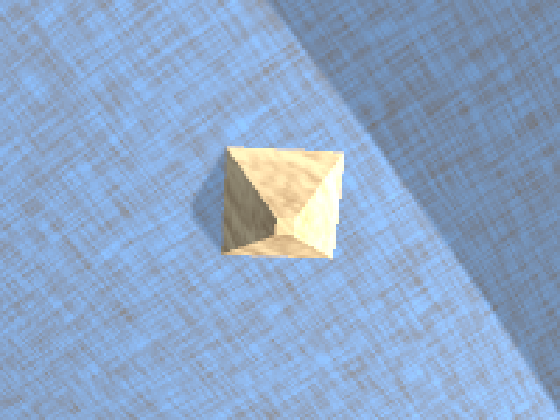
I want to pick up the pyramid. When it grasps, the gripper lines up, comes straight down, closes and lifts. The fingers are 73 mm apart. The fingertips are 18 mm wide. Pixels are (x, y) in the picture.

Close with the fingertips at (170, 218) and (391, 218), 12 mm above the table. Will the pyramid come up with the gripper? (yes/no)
no
